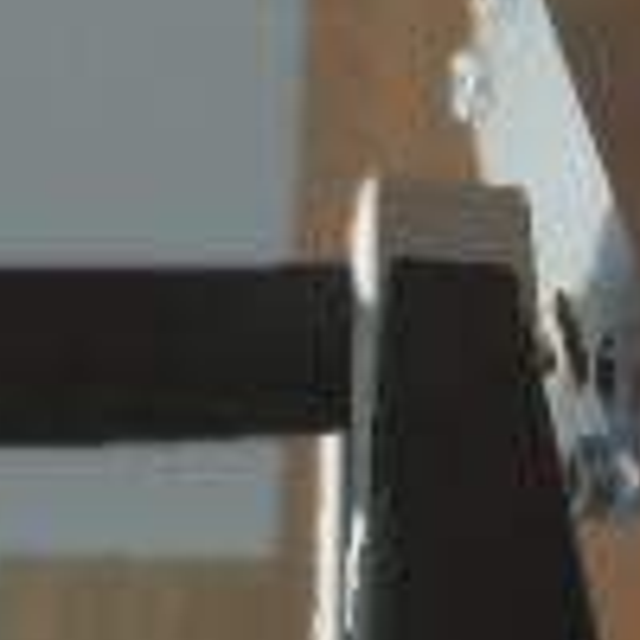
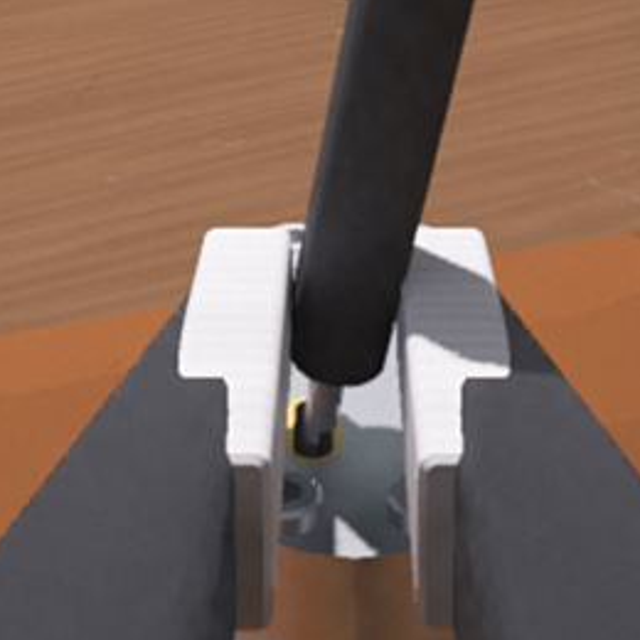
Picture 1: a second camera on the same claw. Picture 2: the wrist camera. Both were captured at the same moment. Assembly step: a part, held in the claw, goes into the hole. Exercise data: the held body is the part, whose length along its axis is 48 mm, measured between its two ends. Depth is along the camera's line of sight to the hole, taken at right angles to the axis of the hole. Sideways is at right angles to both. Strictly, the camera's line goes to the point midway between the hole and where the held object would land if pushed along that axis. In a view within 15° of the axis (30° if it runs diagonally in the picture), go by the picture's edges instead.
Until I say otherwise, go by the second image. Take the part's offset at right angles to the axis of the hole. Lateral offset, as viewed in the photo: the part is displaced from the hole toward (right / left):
Right
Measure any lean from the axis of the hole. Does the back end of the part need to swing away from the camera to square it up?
Yes
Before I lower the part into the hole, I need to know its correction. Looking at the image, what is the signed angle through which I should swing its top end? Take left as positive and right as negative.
9°
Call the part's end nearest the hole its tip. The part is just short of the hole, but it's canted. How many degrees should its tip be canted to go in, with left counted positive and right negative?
-9°
